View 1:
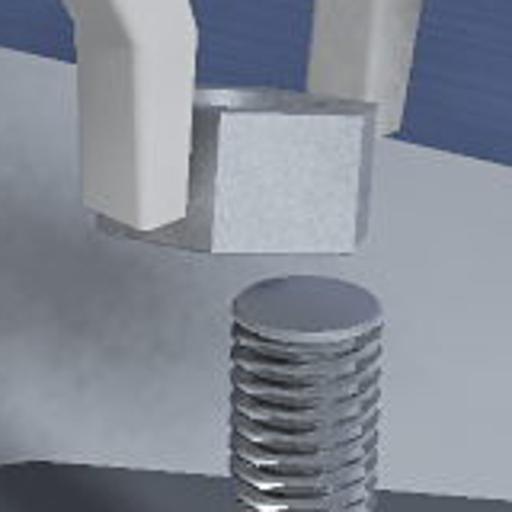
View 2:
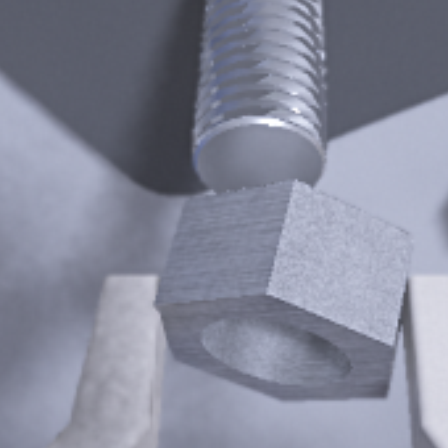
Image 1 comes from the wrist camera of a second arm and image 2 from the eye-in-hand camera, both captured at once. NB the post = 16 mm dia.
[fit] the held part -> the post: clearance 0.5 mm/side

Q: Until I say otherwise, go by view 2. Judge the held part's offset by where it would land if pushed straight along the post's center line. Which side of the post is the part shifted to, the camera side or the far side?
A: The far side, 6 mm.
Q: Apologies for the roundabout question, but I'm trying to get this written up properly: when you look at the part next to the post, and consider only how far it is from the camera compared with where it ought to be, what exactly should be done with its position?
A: Move it closer to the camera
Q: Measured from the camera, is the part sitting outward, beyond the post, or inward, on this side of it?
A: Outward
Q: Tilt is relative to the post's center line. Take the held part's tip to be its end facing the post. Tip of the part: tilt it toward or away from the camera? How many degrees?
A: Away, 7°
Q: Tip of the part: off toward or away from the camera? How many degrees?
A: Toward, 7°
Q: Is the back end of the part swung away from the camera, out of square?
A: Yes
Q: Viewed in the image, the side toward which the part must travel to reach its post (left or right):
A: Left
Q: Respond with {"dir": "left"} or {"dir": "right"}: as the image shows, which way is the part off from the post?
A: {"dir": "right"}
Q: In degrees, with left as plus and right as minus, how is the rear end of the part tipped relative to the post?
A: +12°
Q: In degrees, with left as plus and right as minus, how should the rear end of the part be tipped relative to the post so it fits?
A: -12°
